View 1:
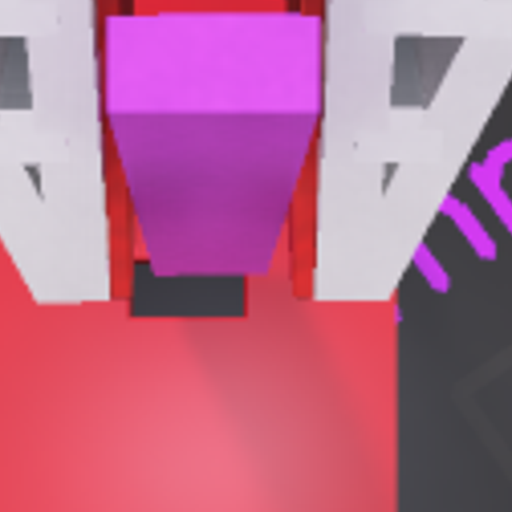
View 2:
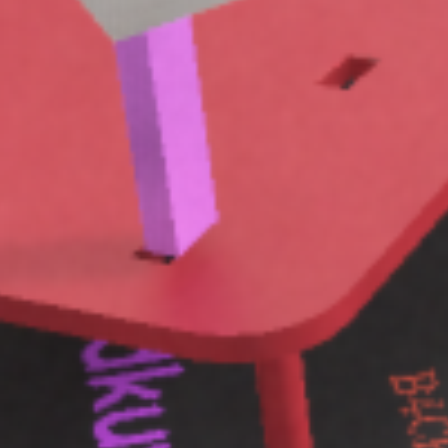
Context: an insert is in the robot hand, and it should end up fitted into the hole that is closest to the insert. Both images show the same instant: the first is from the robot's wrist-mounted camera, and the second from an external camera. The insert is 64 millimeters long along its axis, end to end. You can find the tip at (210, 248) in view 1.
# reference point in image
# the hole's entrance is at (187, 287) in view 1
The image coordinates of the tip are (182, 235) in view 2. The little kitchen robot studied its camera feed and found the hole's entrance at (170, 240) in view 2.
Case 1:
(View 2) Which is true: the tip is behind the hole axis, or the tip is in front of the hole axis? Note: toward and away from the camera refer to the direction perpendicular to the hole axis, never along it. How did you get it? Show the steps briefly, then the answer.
Tip at (182, 235), hole at (170, 240)
Gap along the axis ≈ 2.2 mm
Pushed straight in, it lands at (184, 251)
Its miss has a component of 13.4 px toward the viewer
Scale that way ≈ 4.36 px/mm
Offset = 13.4 / 4.36 = 3.1 mm
Final answer: in front

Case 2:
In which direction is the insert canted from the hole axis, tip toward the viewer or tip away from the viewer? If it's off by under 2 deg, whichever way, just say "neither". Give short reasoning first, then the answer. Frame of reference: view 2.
If it were straight, the insert would be seen about 61° from end-on
It's seen about 60° from end-on
Its rear end leans 61 - 60 = 1° toward the viewer, so its tip points away from the viewer
Final answer: neither

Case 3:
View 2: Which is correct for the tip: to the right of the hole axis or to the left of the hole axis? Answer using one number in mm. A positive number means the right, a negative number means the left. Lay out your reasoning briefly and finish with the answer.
Tip at (182, 235), hole at (170, 240)
Gap along the axis ≈ 2.2 mm
Pushed straight in, it lands at (184, 251)
Its miss has a component of 12.3 px to the right
Scale that way ≈ 8.91 px/mm
Offset = 12.3 / 8.91 = 1.4 mm
Final answer: 1.4
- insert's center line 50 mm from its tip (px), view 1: (212, 127)
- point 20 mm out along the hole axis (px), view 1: (183, 258)
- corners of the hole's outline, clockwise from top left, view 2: (133, 256), (173, 218), (207, 224), (167, 262)
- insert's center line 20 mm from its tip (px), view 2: (158, 75)
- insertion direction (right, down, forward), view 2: [0.04, 0.85, 0.53]
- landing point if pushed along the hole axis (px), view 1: (210, 251)

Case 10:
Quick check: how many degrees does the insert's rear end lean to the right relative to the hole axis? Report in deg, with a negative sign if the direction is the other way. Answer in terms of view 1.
0

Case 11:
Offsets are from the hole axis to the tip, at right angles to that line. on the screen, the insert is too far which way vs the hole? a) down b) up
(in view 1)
b

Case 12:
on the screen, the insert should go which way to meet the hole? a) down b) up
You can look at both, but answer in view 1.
a
